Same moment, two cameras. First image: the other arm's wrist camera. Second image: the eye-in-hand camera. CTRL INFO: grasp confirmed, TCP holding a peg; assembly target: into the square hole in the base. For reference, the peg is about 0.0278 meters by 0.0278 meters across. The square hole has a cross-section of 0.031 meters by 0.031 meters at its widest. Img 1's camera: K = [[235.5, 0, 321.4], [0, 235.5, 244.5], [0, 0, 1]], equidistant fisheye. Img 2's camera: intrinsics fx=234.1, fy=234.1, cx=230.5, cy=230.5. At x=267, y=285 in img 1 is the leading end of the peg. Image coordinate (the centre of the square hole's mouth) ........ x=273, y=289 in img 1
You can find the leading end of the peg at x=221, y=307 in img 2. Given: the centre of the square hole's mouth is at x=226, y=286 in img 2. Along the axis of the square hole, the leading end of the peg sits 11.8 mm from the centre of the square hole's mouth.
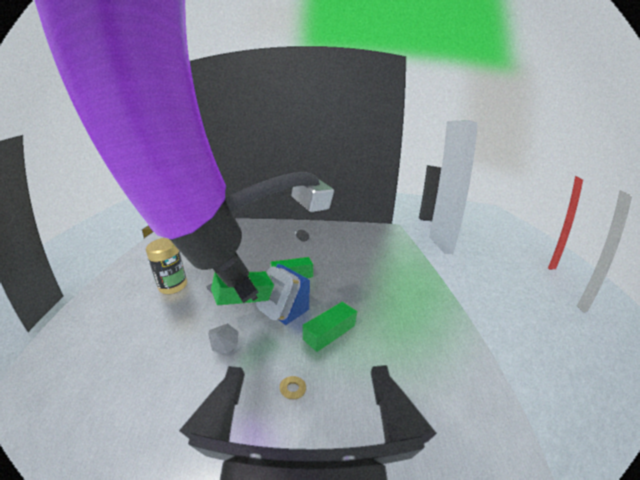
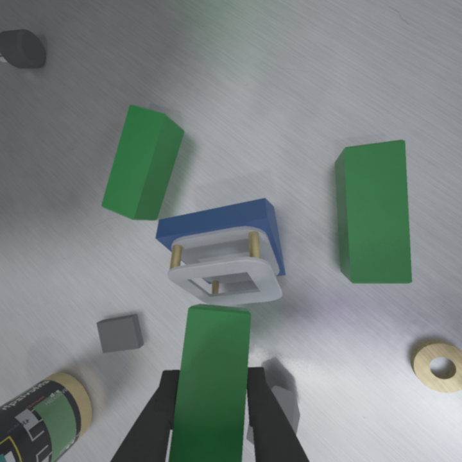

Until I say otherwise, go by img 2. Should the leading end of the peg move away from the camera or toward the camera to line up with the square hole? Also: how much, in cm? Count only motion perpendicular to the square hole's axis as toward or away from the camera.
away, 0.3 cm
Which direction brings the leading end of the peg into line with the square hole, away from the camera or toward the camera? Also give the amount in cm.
away, 0.3 cm
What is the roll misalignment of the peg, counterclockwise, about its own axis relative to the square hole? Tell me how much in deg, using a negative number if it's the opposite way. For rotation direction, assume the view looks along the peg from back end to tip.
-17
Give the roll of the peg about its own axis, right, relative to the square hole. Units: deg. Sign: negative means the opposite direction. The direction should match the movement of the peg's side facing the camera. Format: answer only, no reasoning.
+17
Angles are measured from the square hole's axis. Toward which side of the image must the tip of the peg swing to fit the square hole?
Left
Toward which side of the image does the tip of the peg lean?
Right
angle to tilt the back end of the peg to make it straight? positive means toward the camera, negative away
+17°
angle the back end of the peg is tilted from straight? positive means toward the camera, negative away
-17°
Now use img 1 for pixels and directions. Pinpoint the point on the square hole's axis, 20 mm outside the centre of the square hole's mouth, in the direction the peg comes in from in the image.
x=262, y=288
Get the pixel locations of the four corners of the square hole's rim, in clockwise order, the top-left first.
x=270, y=274, x=285, y=284, x=276, y=305, x=262, y=294
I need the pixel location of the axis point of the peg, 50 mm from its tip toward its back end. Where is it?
x=232, y=288
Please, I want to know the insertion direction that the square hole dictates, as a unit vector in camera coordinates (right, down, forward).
[0.53, 0.23, 0.82]
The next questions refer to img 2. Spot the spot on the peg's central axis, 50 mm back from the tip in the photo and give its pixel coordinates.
x=210, y=425
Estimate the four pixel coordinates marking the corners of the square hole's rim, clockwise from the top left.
x=186, y=279, x=247, y=272, x=260, y=291, x=210, y=296
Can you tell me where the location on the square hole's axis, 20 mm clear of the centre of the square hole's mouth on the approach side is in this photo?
x=226, y=325
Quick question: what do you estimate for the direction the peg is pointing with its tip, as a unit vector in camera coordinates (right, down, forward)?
[0.09, -0.96, 0.26]
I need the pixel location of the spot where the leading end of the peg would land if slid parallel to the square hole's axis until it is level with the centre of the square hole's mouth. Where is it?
x=222, y=284
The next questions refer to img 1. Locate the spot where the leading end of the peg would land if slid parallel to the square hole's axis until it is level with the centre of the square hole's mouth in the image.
x=273, y=286
